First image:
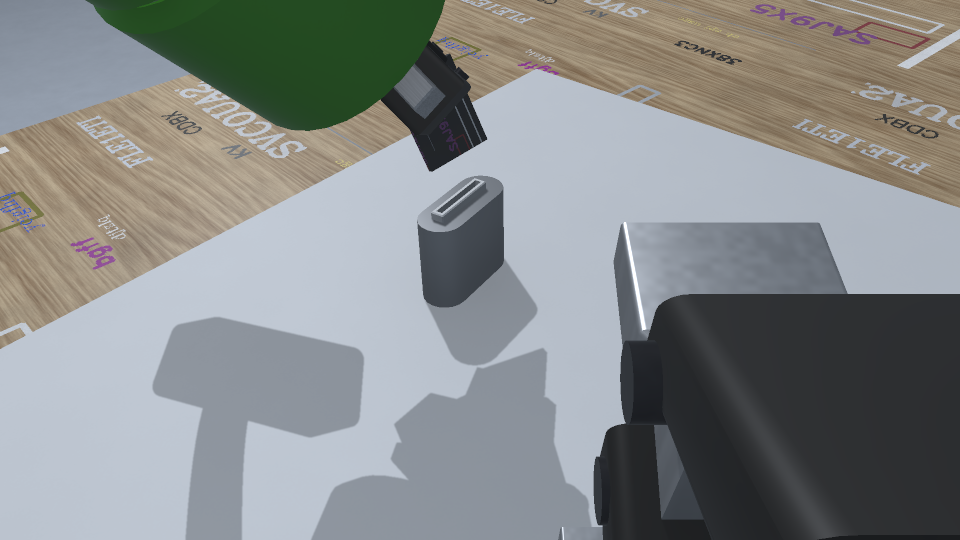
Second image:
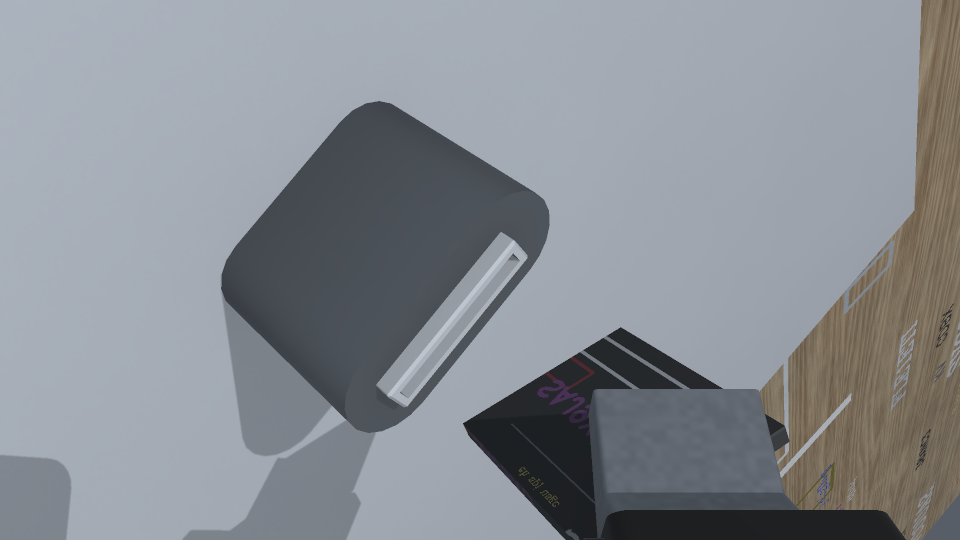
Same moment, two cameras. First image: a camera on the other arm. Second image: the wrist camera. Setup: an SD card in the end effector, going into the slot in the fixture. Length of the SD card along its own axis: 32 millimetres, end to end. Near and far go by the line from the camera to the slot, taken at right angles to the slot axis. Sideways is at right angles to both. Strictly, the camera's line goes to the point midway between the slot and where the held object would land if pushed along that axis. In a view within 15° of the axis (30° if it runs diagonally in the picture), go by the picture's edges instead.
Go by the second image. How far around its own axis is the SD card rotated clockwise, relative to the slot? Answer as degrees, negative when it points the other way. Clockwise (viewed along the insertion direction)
22
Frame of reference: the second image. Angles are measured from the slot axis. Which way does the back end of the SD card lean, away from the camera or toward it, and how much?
Toward the camera, 26 degrees.
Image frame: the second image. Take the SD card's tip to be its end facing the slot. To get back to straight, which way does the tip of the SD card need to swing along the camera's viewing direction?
Toward the camera
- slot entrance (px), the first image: [459, 196]
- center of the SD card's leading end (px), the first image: [458, 155]
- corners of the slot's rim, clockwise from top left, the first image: [436, 211], [475, 180], [481, 181], [441, 213]
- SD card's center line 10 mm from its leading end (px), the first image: [446, 129]
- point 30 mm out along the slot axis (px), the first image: [455, 119]
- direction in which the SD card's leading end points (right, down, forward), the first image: [0.39, 0.84, 0.36]
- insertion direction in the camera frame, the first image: [0.02, 0.80, 0.60]
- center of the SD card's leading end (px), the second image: [545, 380]
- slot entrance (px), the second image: [460, 325]
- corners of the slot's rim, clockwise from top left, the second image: [513, 253], [520, 260], [408, 398], [399, 392]
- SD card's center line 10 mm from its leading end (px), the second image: [584, 410]
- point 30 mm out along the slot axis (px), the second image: [624, 454]
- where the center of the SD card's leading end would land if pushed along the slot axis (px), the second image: [465, 318]
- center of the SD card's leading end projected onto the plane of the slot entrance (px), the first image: [460, 194]
